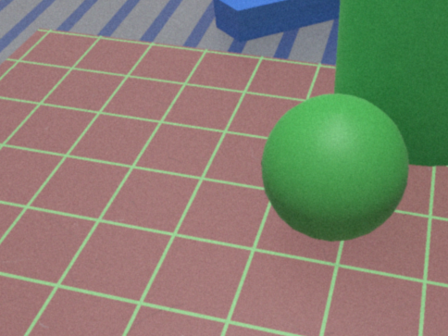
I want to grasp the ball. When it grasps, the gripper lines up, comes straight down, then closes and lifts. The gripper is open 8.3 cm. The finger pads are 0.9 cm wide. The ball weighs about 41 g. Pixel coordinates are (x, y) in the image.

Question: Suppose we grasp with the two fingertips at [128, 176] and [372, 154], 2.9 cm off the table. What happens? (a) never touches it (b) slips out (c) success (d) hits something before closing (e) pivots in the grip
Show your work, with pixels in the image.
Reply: Way in: a finger hits the ball at [378, 114].
Answer: d
